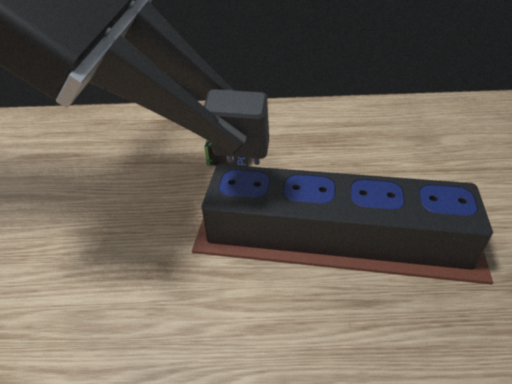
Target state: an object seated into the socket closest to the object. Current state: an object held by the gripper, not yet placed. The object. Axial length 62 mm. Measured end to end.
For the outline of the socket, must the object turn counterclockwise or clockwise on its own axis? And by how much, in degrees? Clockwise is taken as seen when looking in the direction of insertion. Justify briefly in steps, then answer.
Across its tip, its midline runs from [227, 160] to [260, 163]
Matched to the socket, that would run from [227, 160] to [260, 163]
So it's rolled about 0°
=> 0°
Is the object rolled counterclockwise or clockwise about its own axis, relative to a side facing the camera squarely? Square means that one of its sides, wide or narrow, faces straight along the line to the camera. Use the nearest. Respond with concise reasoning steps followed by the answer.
Across its tip, its midline runs from [227, 160] to [260, 163]
Square to the camera, that would run from [227, 164] to [260, 159]
So it's rolled about 16° clockwise
=> Clockwise
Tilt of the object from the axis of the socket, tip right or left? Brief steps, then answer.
Tip at [243, 161]
50 mm back along its center line: [237, 115]
If it were straight, that would be at [239, 99]
The difference has a component of 3.8 px left
At about 1.62 px/mm, that's 3.8 / 1.62 = 2.3 mm
Its tail end leans asin(2.3 / 50) = 3° that way, so its tip points right
=> Right
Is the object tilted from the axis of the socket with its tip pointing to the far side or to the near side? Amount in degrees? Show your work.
If it were straight, the object would be seen about 52° from end-on
It's seen about 35° from end-on
Its tail end leans 52 - 35 = 17° to the near side, so its tip points to the far side
=> 17° to the far side
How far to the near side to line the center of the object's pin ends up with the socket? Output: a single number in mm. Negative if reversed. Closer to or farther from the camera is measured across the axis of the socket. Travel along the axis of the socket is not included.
+2.4
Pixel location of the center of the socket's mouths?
[244, 183]
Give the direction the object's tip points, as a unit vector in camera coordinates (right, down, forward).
[0.06, 0.50, 0.86]
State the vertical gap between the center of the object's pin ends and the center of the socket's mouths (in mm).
17.8
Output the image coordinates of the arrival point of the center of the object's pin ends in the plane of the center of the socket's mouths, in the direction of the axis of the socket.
[245, 180]
